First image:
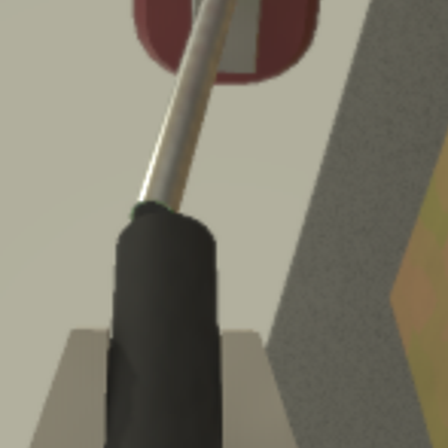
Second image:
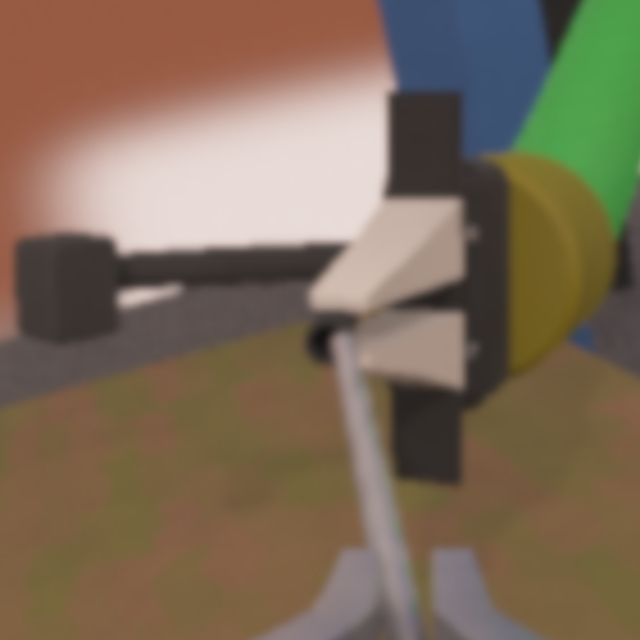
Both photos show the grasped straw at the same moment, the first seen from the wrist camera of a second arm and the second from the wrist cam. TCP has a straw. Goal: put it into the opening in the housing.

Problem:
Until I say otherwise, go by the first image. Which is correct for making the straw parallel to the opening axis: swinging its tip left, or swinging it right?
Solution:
right
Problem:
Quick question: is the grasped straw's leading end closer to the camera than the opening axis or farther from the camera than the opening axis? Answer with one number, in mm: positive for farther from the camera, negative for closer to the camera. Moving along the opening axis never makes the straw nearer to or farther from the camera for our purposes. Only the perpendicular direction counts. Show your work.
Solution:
The first image: tip at (153, 218), opening at (166, 248)
The second image: tip at (344, 344), opening at (326, 342)
Let g be the gap along the axis, d the offset away from the first image's camera, and s the offset to the right in the first image
s ≈ -1.6 mm
In the first image it looks 3.5 mm out along the axis: 0.7 g - 0.71 d - 0.01 s = 3.5
In the second image it looks 3.6 mm across the axis (right is positive): 0.92 d + 0.4 s = 3.6
Solving: g = 9.7 mm, d = 4.6 mm
So: 4.6
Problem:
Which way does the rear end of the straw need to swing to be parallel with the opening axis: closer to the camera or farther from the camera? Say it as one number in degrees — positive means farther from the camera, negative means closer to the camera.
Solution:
-8
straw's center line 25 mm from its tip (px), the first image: (184, 114)
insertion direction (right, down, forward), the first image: [0.02, 0.82, -0.58]
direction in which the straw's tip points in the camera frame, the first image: [-0.12, 0.72, -0.68]
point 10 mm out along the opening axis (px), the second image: (322, 352)
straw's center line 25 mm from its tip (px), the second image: (353, 390)
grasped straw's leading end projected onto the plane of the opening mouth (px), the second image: (346, 335)
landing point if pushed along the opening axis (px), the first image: (151, 277)
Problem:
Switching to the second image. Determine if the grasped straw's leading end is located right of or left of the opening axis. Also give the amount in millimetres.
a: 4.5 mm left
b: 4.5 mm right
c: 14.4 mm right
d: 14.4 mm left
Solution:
b
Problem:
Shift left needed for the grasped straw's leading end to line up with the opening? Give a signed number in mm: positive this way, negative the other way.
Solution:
4.5
